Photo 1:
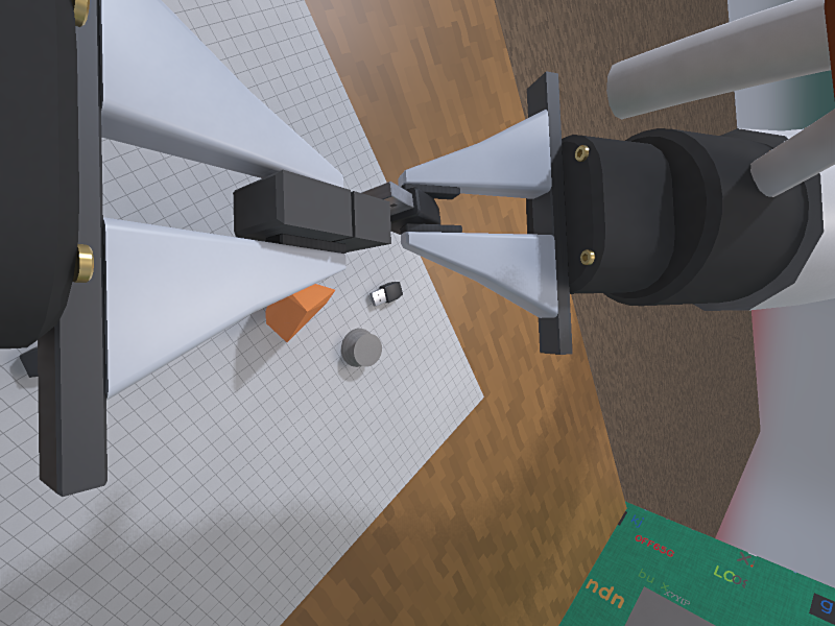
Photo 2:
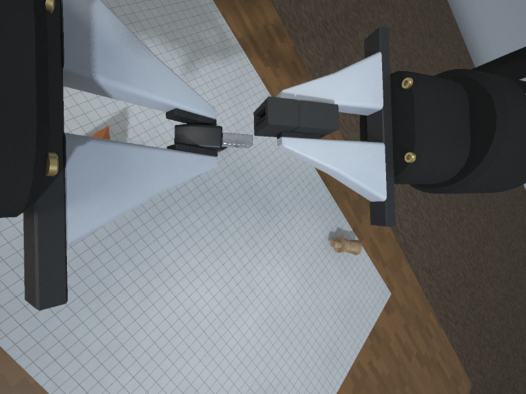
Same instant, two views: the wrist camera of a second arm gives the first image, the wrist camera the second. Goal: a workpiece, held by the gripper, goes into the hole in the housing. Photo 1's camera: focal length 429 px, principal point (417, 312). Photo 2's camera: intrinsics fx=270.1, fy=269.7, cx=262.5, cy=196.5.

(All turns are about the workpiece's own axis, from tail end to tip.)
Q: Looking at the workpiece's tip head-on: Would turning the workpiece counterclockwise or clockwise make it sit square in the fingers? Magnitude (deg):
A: Clockwise, 7°
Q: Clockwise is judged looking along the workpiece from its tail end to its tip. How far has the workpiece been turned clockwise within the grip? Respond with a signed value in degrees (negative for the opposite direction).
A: 7
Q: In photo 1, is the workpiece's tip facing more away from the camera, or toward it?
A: Toward
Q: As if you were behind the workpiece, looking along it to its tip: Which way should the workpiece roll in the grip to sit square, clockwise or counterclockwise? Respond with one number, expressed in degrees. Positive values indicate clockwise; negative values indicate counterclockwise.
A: -7
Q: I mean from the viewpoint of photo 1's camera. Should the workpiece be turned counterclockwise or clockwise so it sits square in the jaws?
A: Clockwise
